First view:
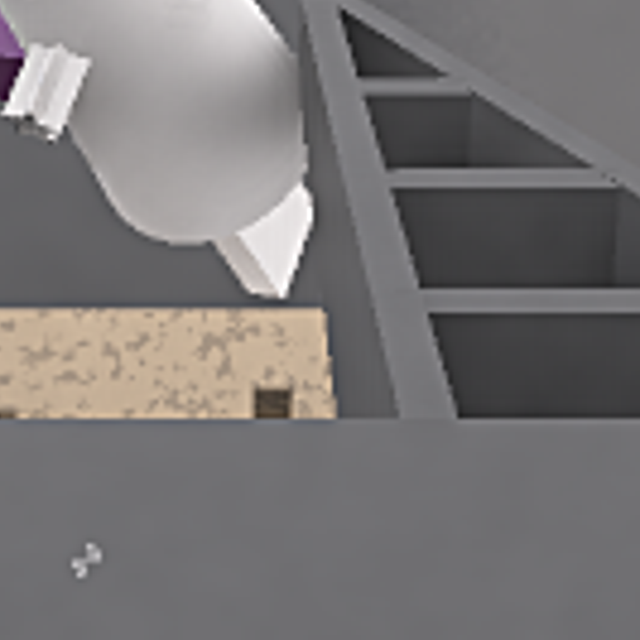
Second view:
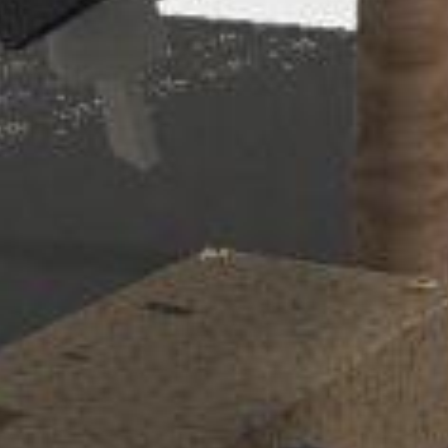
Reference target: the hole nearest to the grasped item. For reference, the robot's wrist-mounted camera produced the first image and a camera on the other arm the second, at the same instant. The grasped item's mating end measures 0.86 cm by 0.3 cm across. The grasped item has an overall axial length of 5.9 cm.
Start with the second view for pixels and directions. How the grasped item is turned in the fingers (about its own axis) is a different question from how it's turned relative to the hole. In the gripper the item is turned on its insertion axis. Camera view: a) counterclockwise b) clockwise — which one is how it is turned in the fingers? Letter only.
b
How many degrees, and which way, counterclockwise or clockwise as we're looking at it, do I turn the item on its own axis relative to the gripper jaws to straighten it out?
21 degrees counterclockwise
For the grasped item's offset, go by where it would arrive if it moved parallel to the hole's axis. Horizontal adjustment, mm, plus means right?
4 mm
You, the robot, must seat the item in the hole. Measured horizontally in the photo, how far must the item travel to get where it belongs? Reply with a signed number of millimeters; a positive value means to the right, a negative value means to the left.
+4 mm
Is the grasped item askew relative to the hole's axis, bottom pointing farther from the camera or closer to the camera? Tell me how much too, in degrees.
17 degrees farther
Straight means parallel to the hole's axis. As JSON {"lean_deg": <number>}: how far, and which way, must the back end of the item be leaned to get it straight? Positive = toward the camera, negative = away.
{"lean_deg": -17}
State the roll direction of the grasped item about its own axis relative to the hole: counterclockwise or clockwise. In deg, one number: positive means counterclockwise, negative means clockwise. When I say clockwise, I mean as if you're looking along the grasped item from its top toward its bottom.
-21
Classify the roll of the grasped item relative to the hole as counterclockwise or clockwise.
clockwise
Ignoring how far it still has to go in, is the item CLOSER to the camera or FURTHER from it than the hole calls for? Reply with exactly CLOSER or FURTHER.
FURTHER
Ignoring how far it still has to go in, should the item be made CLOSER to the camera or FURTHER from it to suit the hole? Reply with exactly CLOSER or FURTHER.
CLOSER
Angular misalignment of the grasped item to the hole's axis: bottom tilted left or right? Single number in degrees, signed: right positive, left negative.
+10
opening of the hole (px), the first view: [273, 434]
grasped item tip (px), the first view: [283, 251]
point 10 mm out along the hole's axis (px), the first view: [278, 381]
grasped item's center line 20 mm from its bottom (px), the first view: [202, 127]
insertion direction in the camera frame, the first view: [0.02, 0.58, 0.81]
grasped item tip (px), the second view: [136, 157]
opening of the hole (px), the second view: [167, 309]
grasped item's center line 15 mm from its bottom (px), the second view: [114, 71]
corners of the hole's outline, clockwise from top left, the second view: [137, 308], [150, 301], [198, 309], [185, 316]
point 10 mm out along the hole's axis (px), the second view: [165, 247]
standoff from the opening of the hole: 24 mm
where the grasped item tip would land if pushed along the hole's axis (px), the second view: [143, 304]
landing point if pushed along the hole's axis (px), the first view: [273, 385]
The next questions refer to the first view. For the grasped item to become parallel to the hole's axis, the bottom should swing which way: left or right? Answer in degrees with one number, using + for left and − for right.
+20
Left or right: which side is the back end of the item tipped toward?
Left
